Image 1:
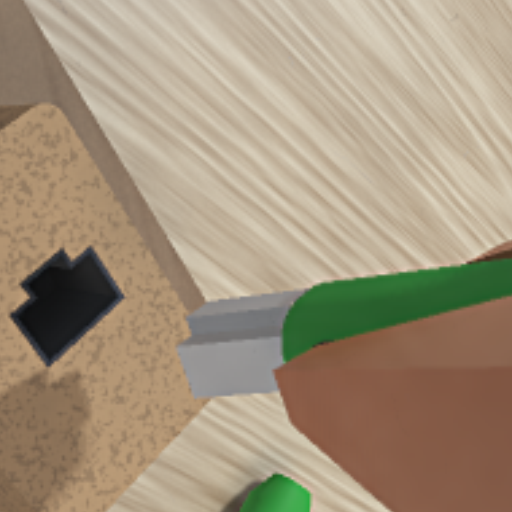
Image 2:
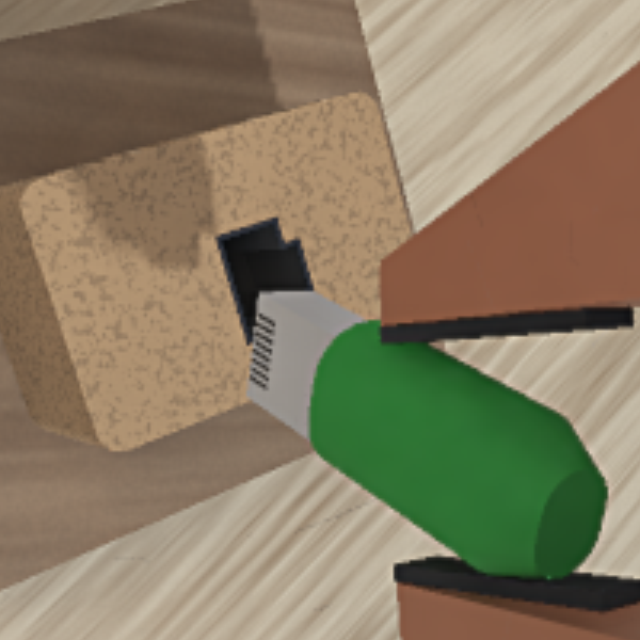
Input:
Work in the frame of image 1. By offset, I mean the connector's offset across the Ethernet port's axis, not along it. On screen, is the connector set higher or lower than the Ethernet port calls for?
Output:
lower
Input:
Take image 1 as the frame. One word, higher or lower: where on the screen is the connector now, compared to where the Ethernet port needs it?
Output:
lower
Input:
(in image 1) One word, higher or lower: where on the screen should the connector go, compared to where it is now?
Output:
higher
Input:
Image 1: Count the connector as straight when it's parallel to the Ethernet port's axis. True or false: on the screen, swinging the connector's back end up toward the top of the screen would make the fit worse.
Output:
True
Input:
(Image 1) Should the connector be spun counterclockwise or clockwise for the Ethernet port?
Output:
Counterclockwise
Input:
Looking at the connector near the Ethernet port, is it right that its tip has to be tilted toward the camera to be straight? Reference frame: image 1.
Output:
No
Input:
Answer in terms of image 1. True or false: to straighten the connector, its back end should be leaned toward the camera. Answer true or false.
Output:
true
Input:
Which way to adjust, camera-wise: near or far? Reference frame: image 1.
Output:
Near.
